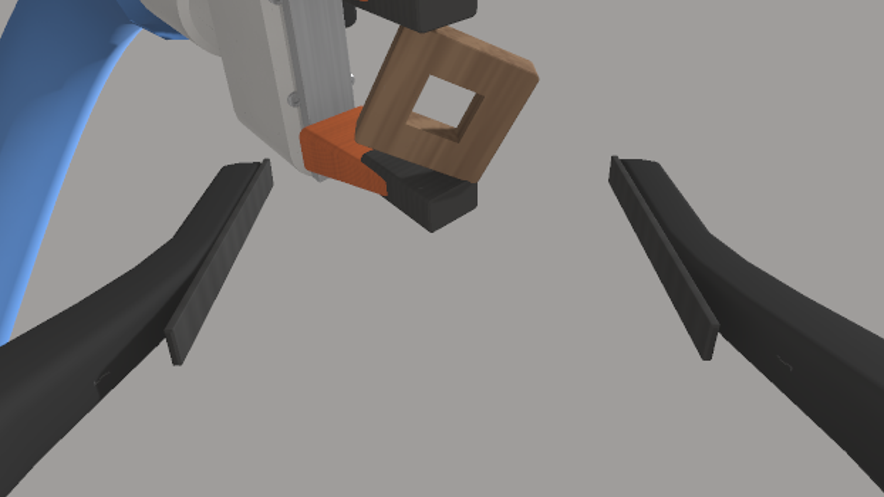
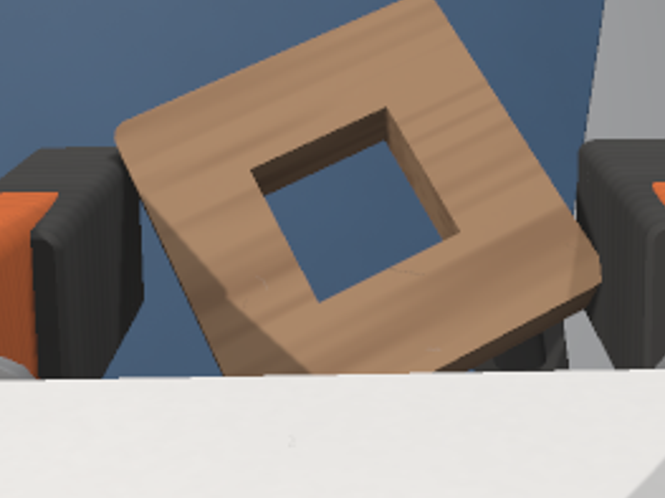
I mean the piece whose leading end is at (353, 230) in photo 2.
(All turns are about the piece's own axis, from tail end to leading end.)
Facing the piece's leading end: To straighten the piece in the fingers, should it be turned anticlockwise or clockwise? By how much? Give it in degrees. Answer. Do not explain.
26.9 degrees anticlockwise
